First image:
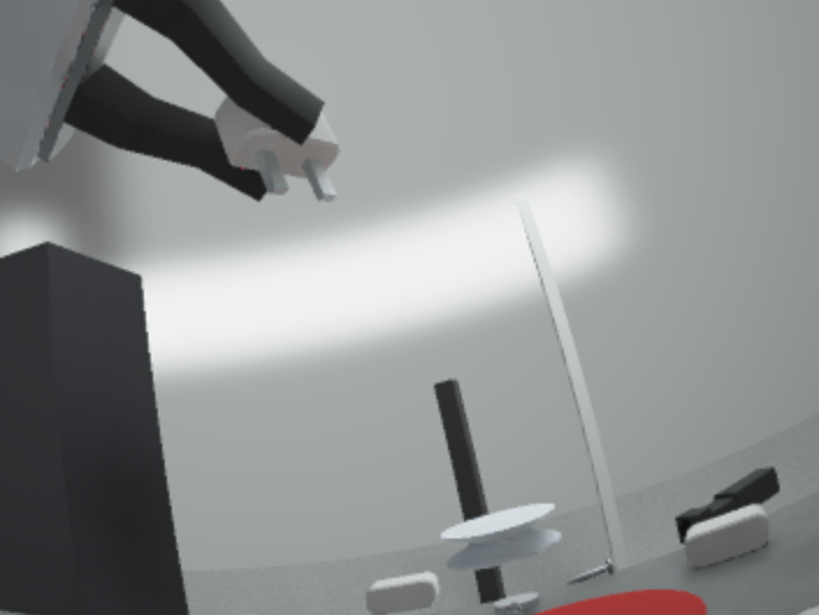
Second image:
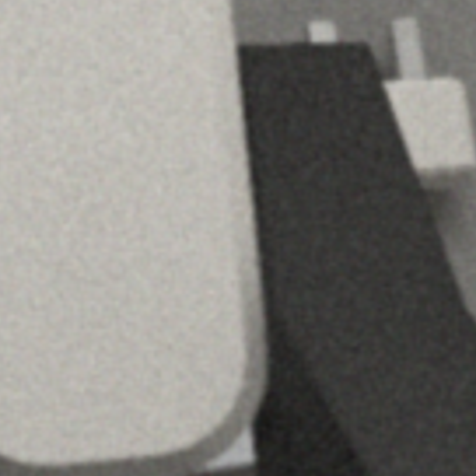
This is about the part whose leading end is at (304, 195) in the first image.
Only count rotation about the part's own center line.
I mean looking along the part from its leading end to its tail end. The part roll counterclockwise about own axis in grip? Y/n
no
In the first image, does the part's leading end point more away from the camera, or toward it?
toward
